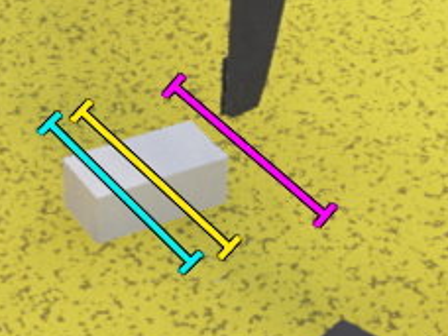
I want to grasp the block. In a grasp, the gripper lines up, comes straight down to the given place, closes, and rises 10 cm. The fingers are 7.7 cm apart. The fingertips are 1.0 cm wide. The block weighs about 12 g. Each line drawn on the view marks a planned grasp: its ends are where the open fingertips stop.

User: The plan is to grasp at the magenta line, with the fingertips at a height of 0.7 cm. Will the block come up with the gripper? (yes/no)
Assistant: no
